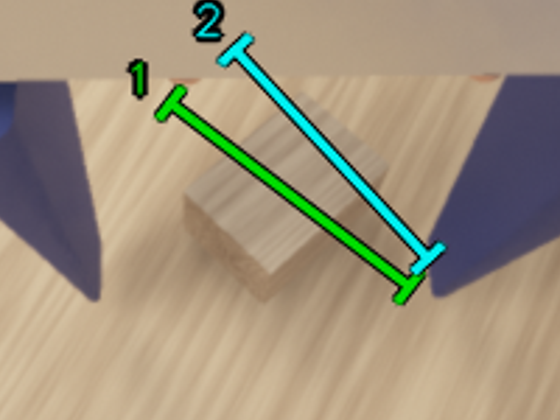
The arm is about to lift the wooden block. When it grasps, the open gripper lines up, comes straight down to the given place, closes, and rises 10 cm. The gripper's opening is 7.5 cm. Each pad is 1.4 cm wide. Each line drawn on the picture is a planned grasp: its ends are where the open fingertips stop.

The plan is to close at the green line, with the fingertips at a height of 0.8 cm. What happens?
It's held firmly, and lifts cleanly.
